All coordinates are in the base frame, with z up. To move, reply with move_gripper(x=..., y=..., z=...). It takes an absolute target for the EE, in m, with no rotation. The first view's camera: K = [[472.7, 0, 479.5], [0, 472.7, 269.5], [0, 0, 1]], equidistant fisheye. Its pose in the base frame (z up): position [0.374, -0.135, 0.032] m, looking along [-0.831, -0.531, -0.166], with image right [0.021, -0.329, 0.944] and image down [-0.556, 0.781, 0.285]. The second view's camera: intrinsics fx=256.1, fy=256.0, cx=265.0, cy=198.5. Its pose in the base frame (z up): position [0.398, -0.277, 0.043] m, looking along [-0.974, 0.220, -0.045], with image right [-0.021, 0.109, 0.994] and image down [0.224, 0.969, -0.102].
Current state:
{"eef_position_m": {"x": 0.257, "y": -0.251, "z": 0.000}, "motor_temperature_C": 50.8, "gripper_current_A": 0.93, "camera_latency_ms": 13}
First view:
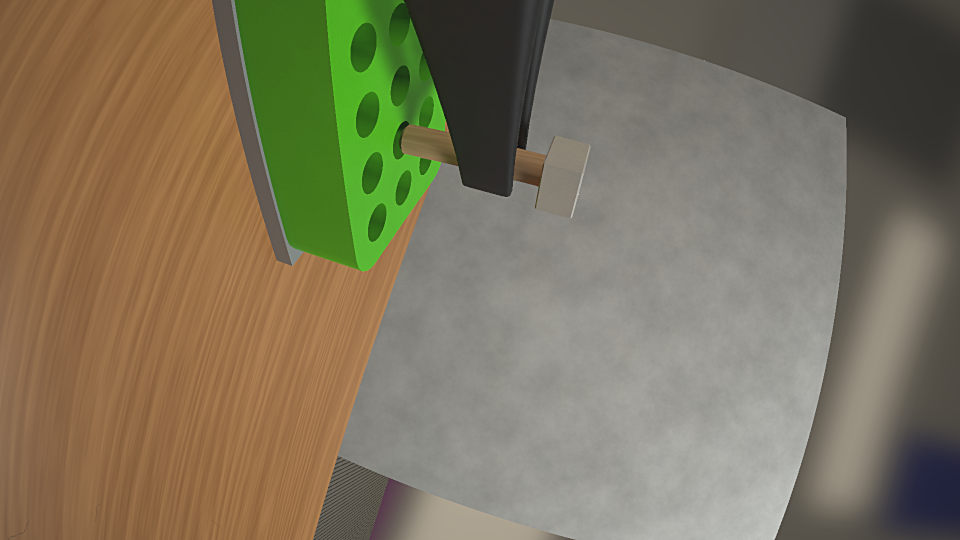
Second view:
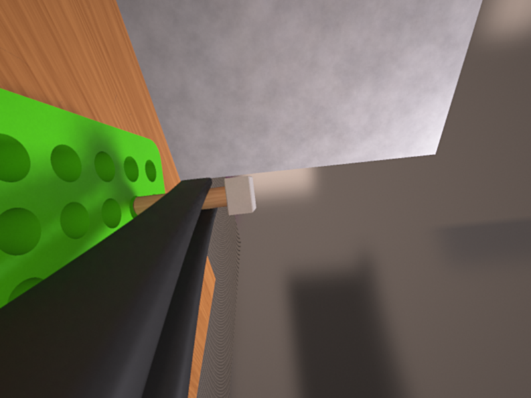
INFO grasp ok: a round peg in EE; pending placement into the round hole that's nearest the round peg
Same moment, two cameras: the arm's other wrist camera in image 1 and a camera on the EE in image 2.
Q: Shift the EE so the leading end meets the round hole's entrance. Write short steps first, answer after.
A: Now at {"x": 0.257, "y": -0.251, "z": 0.000}
Move by {"x": 0.000, "y": 0.001, "z": 0.000}
x: 0.257 + 0.000 = 0.257
y: -0.251 + 0.001 = -0.250
z: 0.000 + 0.000 = 0.000
Final answer: move_gripper(x=0.257, y=-0.250, z=0.000)
